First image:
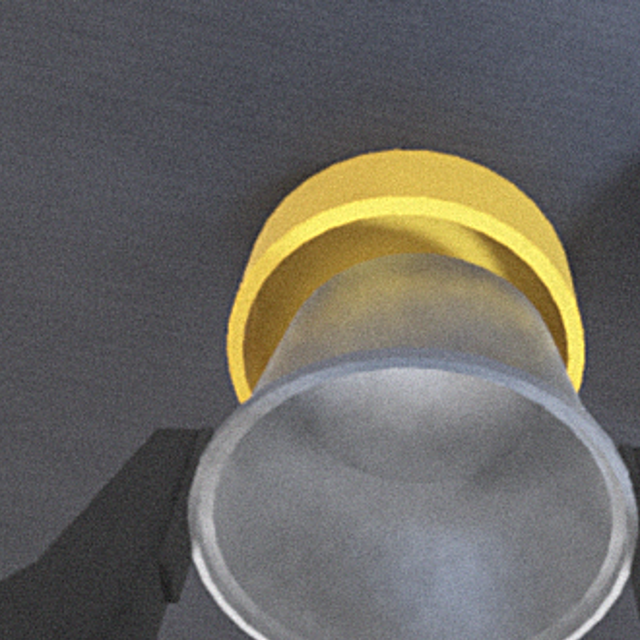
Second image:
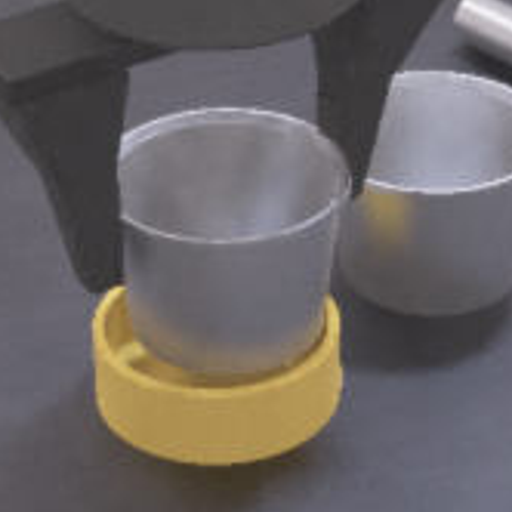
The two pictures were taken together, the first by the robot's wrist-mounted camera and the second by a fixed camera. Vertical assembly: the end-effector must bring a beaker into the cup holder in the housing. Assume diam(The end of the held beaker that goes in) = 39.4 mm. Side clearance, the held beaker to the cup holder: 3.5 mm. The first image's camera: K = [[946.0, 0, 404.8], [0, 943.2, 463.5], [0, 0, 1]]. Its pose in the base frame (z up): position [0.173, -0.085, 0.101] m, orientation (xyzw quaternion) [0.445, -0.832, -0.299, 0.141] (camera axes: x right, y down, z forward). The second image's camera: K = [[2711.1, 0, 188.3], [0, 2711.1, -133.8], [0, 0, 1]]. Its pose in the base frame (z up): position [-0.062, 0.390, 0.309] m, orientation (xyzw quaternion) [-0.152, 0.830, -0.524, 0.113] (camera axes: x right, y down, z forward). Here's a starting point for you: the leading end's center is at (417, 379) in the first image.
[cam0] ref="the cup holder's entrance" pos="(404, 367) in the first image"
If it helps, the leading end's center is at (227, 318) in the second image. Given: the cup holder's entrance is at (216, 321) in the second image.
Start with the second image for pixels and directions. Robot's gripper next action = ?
It's lined up and straight, so slide it straight in.

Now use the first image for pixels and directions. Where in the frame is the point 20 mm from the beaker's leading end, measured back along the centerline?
(414, 466)

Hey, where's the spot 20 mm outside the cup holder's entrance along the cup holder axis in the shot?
(399, 453)

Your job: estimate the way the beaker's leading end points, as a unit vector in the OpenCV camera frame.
[0.03, -0.62, 0.78]

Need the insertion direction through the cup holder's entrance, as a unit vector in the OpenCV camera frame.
[0.03, -0.62, 0.78]

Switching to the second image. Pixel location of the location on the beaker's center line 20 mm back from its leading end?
(225, 235)

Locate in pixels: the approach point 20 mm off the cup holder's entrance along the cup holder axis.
(213, 239)

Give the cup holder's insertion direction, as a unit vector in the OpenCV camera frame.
[0.03, 0.90, 0.43]

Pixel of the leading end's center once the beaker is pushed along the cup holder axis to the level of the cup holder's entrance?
(227, 321)

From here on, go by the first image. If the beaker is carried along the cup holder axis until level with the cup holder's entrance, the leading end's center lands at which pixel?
(418, 376)
